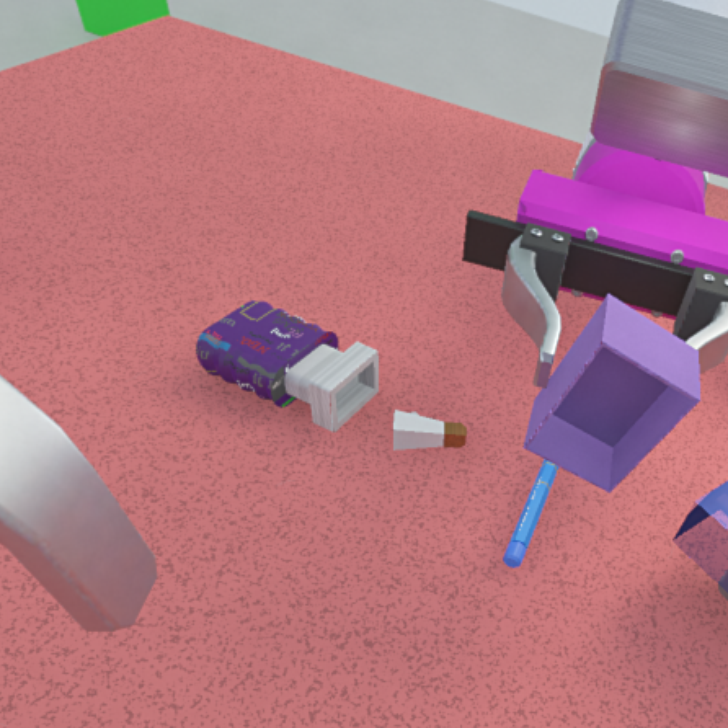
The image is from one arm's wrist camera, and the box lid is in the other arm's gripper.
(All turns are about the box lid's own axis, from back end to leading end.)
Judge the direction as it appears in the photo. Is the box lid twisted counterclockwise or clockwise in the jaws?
clockwise
